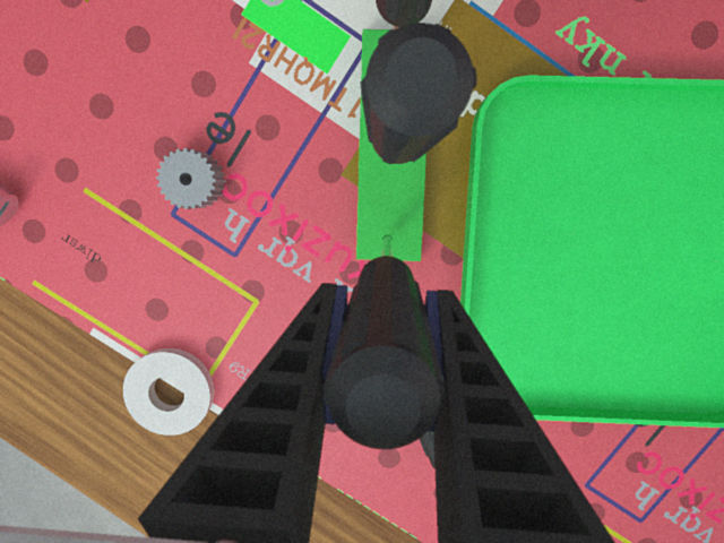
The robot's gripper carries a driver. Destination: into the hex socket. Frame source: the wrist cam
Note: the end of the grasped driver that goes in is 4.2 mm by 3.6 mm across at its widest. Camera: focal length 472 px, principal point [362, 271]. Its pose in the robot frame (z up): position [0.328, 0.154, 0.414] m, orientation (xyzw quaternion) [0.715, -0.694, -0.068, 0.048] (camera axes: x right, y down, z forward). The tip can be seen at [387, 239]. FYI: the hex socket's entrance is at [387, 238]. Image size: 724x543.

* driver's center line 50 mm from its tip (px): [386, 259]
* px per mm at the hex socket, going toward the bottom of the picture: 2.0
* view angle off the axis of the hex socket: 6°
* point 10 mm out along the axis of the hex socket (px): [387, 240]
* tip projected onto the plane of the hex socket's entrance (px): [387, 238]
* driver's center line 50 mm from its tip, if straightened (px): [390, 252]
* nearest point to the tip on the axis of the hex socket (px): [387, 240]
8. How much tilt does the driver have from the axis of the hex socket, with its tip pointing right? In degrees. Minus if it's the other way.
+1
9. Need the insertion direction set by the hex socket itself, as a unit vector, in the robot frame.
[0.00, 0.00, -1.00]
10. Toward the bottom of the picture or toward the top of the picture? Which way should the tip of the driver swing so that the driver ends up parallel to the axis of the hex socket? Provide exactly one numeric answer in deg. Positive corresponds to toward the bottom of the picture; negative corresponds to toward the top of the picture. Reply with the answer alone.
+3
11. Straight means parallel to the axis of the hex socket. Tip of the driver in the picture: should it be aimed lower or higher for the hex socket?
lower
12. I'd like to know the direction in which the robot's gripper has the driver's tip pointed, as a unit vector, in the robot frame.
[0.05, -0.02, -1.00]
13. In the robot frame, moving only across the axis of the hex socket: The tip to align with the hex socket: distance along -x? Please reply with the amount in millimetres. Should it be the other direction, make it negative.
+0.2
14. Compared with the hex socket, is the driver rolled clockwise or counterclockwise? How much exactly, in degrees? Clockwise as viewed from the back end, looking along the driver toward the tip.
Unclear from this view: probably between 7° clockwise and 24° counterclockwise. I'd look again from closer, or from another side.
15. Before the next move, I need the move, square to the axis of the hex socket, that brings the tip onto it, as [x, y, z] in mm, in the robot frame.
[-0.2, -0.2, 0.0]
